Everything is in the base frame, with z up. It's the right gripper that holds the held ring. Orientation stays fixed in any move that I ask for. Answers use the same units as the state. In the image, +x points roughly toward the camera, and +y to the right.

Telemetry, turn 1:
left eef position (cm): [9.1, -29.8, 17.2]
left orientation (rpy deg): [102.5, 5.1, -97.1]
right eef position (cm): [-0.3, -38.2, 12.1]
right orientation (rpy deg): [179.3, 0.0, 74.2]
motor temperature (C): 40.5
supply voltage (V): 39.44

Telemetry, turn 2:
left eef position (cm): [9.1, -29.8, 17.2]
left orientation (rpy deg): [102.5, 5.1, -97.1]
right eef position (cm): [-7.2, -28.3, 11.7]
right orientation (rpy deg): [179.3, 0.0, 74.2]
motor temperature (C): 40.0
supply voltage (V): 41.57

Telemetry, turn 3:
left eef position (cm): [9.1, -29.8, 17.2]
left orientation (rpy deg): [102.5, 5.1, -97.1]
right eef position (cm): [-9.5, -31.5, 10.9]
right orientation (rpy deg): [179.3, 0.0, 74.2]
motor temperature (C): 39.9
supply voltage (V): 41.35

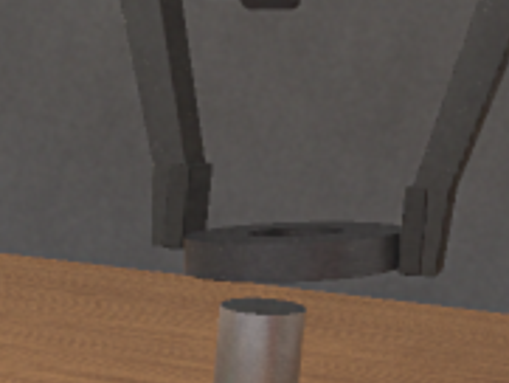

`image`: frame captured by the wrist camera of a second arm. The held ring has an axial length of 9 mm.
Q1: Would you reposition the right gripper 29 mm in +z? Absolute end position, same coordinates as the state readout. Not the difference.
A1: [-9.5, -31.5, 13.8]
